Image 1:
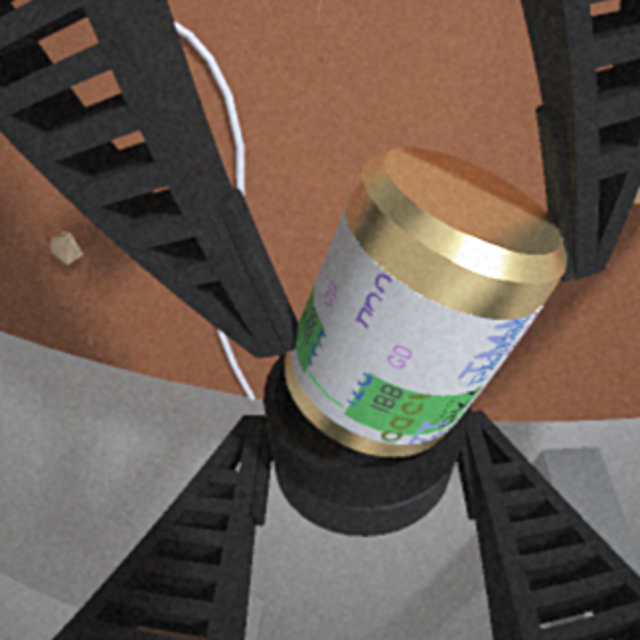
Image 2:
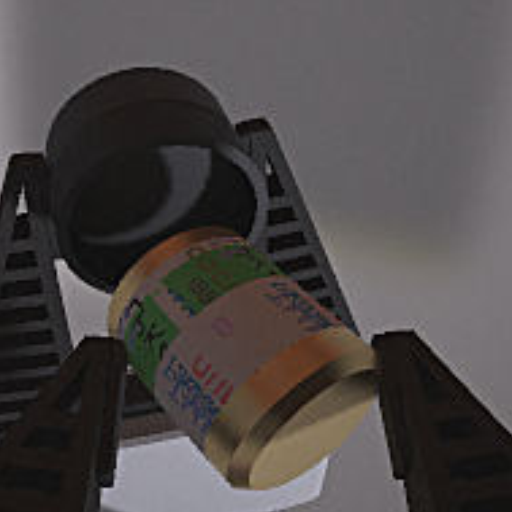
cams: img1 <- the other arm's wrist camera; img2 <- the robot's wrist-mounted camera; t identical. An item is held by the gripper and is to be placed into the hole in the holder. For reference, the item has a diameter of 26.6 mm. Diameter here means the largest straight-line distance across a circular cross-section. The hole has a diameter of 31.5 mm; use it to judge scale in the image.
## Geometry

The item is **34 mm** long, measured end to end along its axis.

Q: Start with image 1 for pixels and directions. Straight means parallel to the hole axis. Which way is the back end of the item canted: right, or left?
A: It's canted right.
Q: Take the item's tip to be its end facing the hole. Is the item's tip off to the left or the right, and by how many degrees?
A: The left, 19°
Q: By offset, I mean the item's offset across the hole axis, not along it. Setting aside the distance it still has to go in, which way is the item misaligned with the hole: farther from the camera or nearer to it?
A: Nearer
